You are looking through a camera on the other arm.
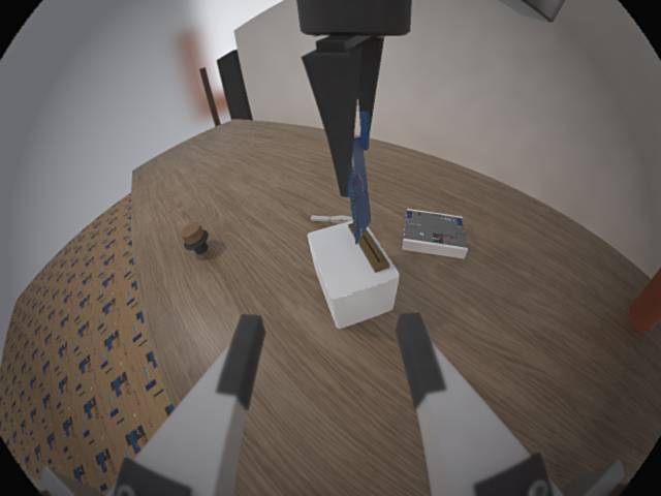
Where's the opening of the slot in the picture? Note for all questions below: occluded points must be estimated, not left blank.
(367, 242)

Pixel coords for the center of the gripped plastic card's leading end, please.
(364, 231)

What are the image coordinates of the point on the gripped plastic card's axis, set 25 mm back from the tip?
(361, 206)

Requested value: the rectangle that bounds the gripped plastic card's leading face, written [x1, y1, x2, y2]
[356, 221, 370, 244]

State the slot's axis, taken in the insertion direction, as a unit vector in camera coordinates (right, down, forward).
[0.11, 0.71, 0.70]

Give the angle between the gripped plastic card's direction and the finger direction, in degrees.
31.4

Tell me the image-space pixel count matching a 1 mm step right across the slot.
1.0

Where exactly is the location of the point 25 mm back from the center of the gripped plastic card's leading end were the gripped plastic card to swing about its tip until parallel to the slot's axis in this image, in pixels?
(363, 209)

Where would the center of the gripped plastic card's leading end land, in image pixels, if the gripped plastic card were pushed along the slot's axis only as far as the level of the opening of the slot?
(364, 240)

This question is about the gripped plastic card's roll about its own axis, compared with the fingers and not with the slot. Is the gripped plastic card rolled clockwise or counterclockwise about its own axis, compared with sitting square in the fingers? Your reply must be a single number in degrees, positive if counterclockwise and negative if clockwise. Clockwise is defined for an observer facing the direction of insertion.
4.0

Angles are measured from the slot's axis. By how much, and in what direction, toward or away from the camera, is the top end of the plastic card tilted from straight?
17.0° away from the camera

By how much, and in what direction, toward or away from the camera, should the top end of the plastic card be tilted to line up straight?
17.0° toward the camera

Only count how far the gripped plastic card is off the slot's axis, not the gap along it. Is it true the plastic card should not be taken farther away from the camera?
Yes

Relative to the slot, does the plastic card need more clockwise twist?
No.

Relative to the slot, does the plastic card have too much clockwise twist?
Yes.

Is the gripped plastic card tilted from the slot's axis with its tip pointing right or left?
Right

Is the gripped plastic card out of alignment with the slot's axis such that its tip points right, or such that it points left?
Right
